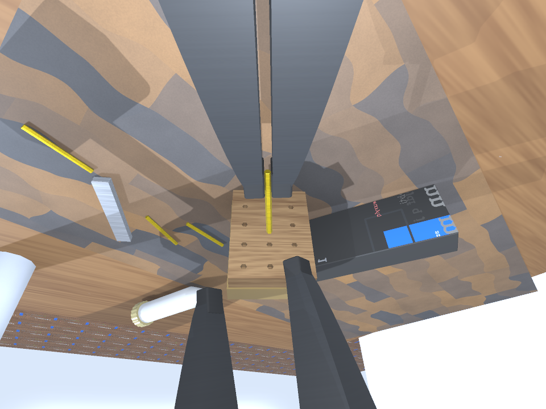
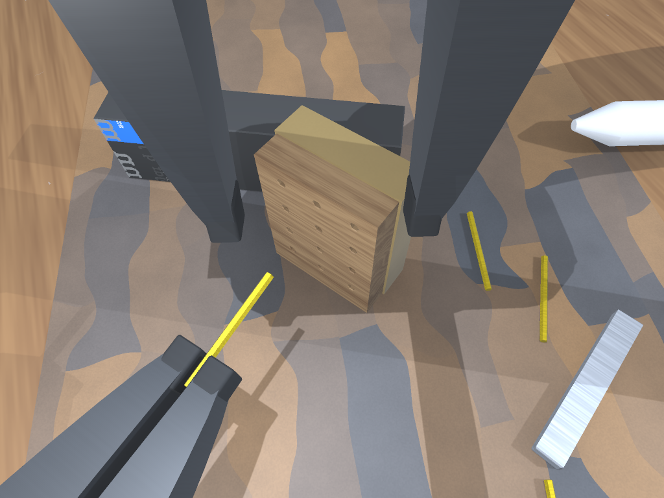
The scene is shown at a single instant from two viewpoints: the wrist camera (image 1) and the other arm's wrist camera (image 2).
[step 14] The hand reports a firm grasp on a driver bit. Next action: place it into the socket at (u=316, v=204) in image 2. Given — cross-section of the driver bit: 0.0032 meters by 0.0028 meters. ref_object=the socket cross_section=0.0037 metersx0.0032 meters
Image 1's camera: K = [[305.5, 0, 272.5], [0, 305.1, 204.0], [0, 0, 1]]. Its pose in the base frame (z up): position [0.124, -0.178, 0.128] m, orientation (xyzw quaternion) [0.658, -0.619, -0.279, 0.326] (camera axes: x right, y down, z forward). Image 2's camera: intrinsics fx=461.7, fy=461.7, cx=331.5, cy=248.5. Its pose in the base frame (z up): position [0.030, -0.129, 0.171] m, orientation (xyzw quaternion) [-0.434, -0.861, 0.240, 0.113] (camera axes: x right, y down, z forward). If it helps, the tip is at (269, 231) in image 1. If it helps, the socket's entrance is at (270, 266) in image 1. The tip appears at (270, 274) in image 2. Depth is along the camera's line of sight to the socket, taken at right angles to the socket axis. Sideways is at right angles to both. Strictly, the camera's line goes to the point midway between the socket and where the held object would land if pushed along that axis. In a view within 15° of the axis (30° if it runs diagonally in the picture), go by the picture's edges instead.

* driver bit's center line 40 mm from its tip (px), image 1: (267, 176)
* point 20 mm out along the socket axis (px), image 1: (272, 249)
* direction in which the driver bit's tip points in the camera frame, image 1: [0.01, 0.68, 0.73]
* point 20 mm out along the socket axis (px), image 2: (280, 244)
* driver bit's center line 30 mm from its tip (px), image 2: (214, 350)
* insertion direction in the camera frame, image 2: [0.60, -0.69, 0.40]
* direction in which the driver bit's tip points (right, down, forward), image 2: [0.52, -0.77, 0.37]
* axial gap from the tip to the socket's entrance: 29.0 mm
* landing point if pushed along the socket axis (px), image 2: (322, 217)
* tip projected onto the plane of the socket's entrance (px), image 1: (266, 258)
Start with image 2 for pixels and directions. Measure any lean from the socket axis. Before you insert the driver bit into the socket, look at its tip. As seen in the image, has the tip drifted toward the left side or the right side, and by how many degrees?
The left side, 6 degrees
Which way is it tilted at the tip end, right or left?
left
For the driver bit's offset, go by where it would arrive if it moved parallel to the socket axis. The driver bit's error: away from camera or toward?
Away from the camera.
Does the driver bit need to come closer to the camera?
Yes.
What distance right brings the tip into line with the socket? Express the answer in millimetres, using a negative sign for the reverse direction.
-4.5
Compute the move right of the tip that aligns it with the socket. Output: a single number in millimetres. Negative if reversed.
-4.5
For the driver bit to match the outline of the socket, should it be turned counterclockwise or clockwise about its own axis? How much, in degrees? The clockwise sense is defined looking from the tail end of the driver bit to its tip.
Hard to tell from this view: probably between 15° clockwise and 33° counterclockwise. A closer look or another angle would help.
